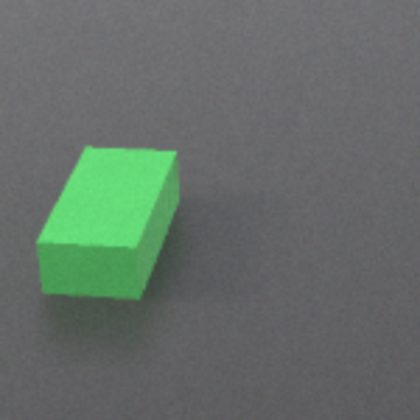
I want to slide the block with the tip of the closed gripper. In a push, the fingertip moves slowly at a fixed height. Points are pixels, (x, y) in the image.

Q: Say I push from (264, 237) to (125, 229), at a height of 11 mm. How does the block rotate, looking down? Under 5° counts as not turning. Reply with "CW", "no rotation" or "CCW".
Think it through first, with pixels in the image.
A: In the image, it goes mostly left.
The center of mass is at (111, 219). Projected to the push's height, it's at (111, 213).
The push's line passes below the center of mass.
Pushing left, below the center of mass, turns it clockwise.
Answer: CW
